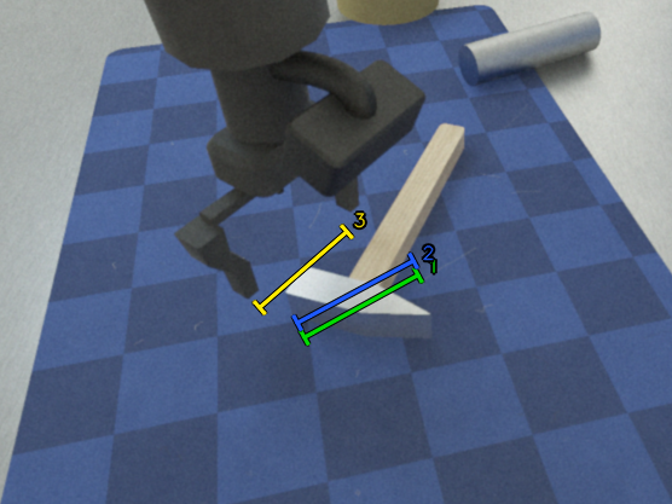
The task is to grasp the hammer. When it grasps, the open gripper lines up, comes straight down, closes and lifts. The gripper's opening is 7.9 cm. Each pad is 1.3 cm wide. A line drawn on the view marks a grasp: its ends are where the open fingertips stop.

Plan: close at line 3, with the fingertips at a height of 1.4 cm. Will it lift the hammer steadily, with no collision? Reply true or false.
false
